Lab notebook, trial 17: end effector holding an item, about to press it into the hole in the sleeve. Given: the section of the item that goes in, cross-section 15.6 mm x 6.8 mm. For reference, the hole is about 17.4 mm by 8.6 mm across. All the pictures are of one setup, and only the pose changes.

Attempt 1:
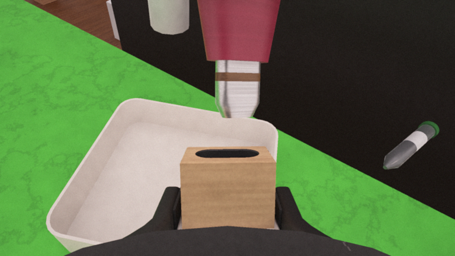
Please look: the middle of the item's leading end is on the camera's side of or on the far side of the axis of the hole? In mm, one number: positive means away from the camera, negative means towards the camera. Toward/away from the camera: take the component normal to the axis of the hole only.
15.2

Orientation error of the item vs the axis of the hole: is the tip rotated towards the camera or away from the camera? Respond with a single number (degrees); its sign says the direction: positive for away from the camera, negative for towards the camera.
-1

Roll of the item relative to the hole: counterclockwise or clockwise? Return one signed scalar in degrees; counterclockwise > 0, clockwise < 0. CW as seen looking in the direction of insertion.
26

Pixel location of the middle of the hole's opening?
(227,153)

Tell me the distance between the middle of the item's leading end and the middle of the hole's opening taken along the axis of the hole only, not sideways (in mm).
8.2

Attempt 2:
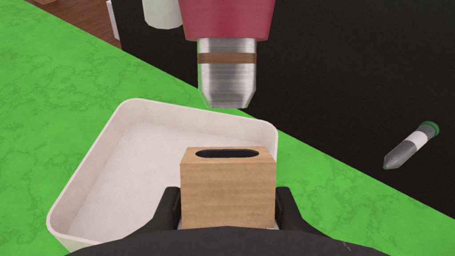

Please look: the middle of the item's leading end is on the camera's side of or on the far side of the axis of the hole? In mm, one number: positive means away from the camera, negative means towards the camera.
0.0

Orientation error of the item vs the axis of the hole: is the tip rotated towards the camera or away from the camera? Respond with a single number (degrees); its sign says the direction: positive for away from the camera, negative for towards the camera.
0

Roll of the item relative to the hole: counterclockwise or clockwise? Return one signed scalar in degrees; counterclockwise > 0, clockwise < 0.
0

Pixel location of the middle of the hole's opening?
(227,153)

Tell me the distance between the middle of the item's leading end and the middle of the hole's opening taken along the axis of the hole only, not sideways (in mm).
13.0

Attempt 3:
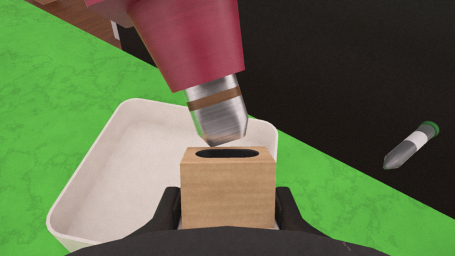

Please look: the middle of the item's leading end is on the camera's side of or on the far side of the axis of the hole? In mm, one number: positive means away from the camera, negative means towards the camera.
3.2

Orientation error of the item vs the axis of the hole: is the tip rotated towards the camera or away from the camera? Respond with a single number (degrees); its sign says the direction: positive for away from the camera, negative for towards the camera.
0

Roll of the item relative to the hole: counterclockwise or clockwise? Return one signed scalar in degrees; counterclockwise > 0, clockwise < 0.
0

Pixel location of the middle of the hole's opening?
(227,153)

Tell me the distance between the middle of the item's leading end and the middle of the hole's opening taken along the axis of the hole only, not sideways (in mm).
2.9

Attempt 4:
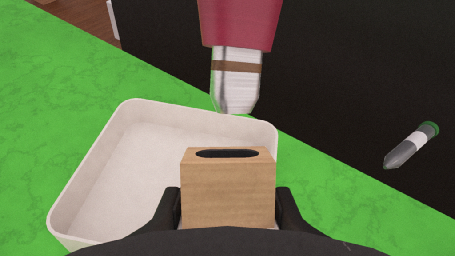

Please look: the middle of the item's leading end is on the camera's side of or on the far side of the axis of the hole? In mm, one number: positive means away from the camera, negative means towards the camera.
4.0

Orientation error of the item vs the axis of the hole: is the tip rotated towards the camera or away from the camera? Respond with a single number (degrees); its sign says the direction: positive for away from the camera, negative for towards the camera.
1

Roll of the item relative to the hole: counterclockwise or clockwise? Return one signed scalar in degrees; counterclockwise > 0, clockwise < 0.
31

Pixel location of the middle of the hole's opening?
(227,153)

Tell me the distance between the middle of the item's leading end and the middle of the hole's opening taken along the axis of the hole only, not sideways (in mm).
11.0

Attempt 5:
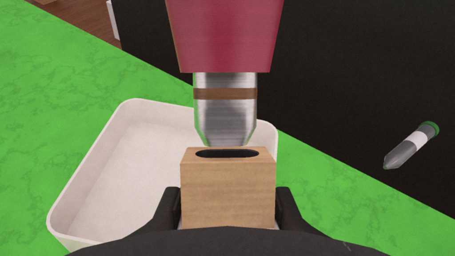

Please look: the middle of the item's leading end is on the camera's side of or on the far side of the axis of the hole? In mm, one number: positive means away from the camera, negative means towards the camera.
-7.5

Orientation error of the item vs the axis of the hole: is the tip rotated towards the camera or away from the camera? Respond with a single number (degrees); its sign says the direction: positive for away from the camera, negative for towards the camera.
0

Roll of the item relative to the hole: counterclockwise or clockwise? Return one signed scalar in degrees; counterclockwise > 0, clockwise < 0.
2

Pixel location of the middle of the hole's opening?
(227,153)

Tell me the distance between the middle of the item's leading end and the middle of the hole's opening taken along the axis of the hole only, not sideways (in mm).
4.4

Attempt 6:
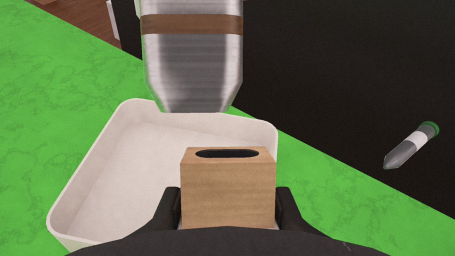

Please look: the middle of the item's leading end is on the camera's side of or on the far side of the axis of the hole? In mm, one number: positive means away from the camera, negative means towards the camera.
-30.8

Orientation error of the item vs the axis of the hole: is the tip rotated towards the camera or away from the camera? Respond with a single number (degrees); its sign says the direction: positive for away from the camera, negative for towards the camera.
0

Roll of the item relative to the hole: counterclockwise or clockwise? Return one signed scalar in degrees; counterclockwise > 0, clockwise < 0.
0

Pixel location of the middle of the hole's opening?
(227,153)

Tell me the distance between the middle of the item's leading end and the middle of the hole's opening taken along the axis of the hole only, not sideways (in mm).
15.8

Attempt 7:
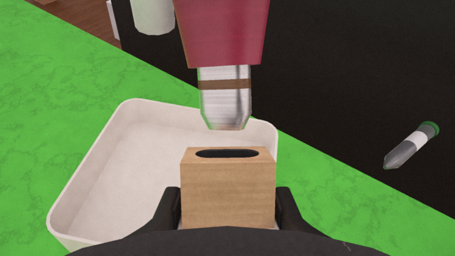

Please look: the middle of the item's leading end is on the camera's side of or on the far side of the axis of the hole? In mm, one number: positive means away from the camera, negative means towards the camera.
3.9

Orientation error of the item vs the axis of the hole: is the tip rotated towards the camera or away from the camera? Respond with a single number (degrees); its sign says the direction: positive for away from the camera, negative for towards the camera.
0

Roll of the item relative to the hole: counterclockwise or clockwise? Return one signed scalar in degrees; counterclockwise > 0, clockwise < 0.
-25

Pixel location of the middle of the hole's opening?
(227,153)

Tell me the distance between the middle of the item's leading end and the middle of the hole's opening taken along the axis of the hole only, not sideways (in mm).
6.3

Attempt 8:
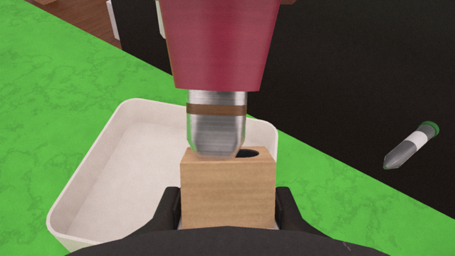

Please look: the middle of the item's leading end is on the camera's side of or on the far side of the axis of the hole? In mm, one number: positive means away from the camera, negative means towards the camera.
-3.8

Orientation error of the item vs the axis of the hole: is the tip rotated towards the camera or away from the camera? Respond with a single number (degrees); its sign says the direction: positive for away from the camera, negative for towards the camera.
2

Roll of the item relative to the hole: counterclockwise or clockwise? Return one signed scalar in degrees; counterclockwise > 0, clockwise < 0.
-3

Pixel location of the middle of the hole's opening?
(227,153)

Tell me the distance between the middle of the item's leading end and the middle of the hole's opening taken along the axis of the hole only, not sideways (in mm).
0.4
